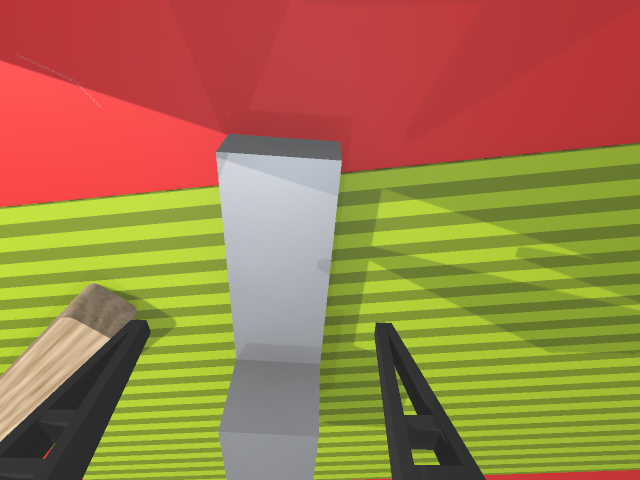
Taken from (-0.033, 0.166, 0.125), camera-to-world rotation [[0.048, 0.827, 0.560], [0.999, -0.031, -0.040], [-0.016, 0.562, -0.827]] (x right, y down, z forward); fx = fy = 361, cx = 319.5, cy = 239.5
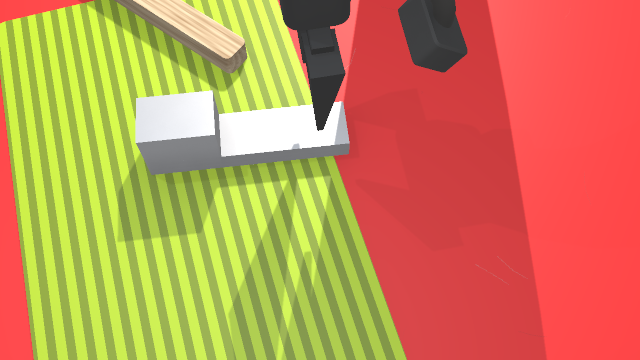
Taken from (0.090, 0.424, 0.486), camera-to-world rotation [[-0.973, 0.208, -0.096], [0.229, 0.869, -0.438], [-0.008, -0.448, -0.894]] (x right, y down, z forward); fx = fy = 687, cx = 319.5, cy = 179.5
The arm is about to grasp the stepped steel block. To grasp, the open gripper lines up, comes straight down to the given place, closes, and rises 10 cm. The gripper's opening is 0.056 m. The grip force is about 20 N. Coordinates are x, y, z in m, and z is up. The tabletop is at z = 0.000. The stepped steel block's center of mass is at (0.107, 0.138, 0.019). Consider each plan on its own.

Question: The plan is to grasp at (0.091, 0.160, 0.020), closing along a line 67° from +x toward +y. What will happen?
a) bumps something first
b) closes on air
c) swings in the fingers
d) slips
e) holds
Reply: b

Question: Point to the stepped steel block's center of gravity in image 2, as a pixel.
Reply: (220, 133)

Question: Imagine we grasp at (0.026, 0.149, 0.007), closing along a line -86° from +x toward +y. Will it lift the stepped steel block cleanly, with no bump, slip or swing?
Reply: No.
